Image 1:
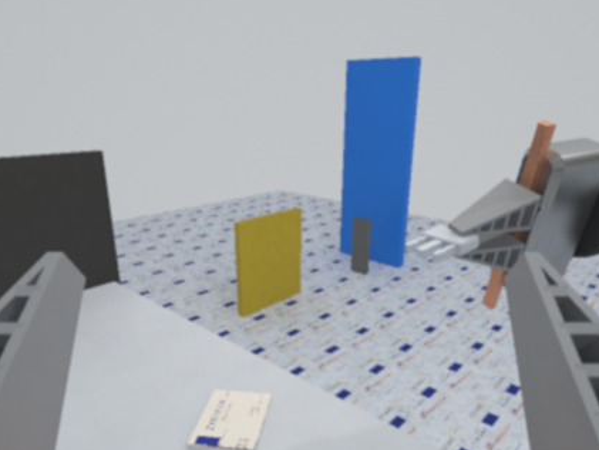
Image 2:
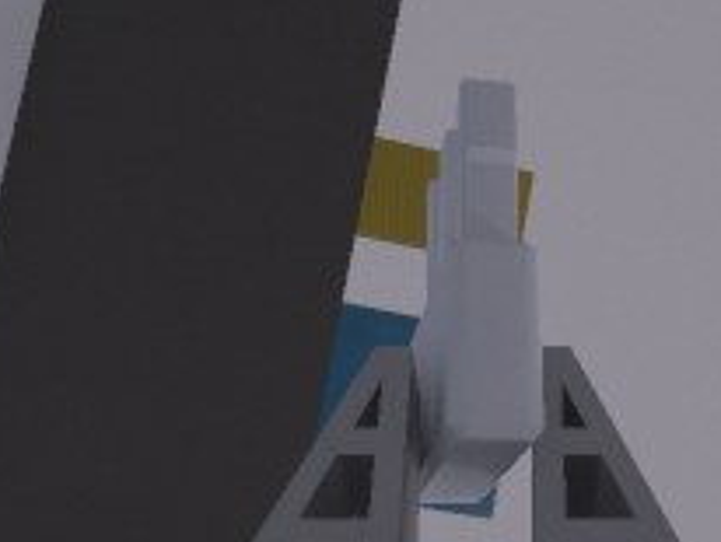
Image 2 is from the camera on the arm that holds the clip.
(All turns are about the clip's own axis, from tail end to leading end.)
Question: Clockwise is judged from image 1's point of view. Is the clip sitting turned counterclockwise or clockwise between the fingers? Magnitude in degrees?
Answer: counterclockwise, 12 deg
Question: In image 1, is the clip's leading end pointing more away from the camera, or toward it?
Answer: toward
